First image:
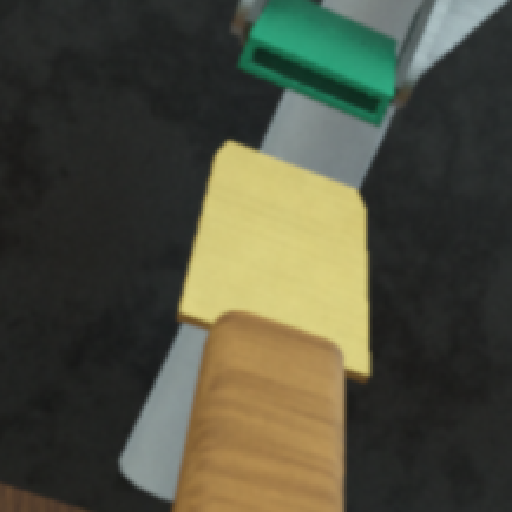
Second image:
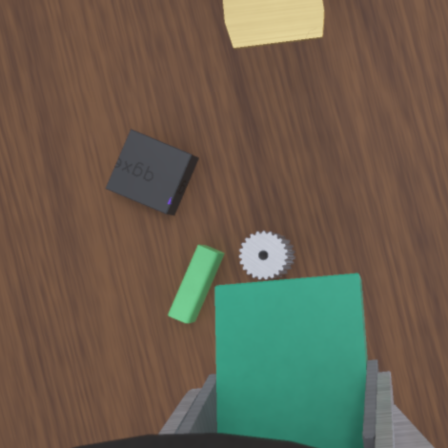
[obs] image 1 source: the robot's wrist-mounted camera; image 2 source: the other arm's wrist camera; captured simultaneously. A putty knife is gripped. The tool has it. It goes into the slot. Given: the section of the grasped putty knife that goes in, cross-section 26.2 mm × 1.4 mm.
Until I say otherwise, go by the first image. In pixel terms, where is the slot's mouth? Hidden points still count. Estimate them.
[316, 81]

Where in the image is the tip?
[292, 167]

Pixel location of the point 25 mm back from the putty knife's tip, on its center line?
[286, 227]

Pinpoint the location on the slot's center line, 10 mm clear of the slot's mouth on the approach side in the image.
[312, 92]

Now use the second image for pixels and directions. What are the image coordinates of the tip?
[278, 43]

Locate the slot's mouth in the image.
[291, 281]

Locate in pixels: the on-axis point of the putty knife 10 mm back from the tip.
[274, 12]

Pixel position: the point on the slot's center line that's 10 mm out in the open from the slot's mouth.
[289, 241]

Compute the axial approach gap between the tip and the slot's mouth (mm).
64.4 mm

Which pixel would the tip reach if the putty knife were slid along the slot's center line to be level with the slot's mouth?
[289, 282]

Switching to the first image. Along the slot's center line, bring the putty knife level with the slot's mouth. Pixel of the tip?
[317, 83]

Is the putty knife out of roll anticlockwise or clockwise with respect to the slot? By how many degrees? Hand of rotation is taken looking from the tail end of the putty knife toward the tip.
0°

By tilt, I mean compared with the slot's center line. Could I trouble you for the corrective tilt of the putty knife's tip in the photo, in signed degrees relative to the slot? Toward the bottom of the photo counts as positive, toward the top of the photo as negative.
+6°

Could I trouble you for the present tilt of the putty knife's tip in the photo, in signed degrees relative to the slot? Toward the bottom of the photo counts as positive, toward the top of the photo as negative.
-6°

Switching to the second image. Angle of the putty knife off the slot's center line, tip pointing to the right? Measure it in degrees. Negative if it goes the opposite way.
4

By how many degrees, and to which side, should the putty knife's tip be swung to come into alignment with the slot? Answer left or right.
4 degrees, left
